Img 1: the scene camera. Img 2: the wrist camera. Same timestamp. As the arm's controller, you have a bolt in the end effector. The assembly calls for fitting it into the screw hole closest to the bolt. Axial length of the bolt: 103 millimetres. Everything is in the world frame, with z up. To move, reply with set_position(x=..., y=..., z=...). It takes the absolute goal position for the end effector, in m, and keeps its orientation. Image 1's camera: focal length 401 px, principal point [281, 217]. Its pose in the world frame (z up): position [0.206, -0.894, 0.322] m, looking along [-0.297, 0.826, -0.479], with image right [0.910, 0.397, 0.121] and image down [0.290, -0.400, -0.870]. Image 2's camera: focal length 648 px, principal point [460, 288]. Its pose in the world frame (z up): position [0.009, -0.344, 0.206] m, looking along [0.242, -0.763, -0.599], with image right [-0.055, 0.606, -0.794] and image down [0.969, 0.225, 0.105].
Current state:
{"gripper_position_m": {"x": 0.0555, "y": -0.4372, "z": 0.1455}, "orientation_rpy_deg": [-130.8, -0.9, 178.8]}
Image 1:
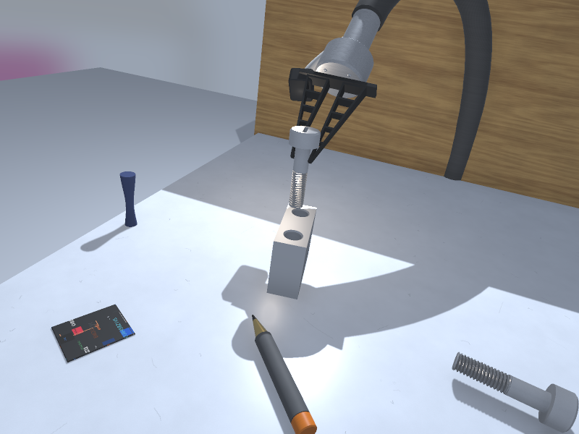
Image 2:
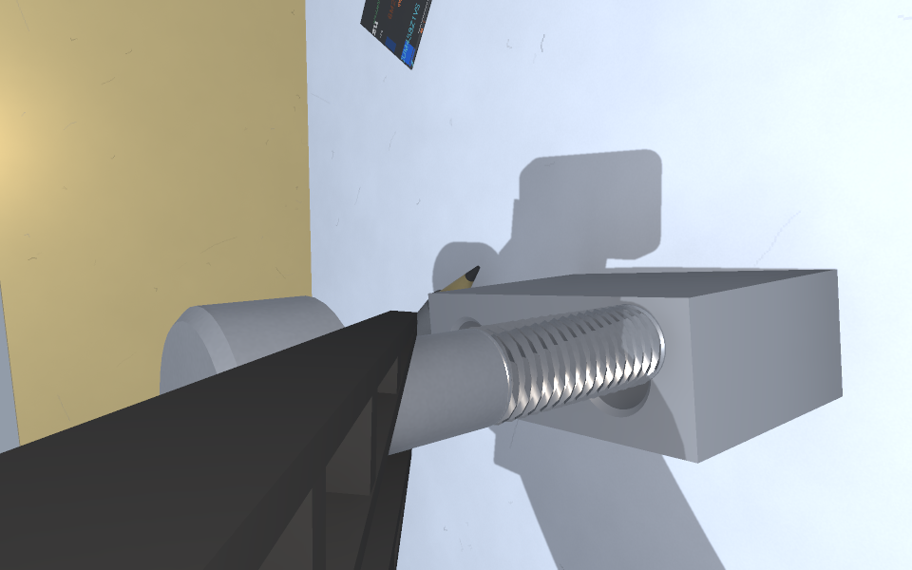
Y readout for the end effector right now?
-0.4372
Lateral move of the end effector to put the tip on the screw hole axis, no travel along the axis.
set_position(x=0.0662, y=-0.4453, z=0.1455)
